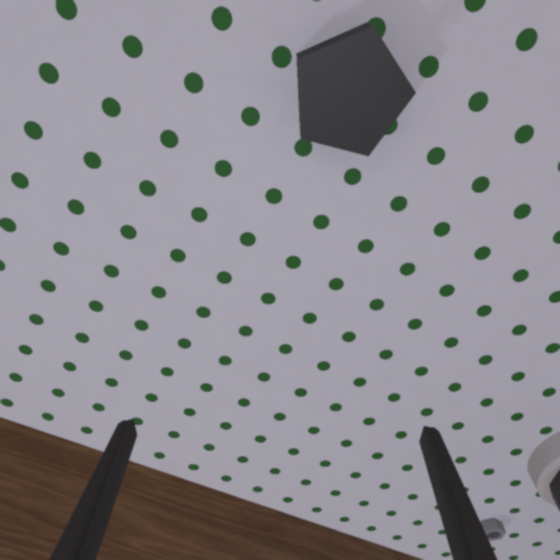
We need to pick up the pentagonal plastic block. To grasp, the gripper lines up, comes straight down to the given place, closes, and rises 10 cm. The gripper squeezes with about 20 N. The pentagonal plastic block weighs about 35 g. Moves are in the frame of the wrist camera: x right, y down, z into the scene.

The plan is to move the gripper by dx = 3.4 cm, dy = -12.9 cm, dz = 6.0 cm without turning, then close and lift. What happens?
It's held firmly, and lifts cleanly.

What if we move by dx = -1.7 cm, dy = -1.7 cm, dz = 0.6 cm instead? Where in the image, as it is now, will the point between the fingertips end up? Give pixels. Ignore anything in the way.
(225, 372)

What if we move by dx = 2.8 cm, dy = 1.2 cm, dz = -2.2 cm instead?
(383, 502)

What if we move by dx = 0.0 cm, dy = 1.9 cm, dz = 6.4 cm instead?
(278, 425)

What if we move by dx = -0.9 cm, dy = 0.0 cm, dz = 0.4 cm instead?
(249, 425)
